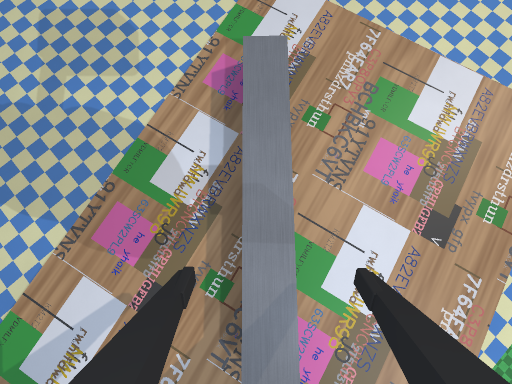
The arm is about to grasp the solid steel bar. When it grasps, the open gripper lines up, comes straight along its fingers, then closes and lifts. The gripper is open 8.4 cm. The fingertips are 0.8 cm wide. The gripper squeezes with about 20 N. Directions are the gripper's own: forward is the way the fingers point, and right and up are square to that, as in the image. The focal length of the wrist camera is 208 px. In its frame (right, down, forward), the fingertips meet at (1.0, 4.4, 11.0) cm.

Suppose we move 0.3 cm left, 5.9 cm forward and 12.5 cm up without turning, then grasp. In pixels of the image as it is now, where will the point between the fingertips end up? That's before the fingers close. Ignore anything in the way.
(270, 31)

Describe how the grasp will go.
The fingers miss it, and close on air.
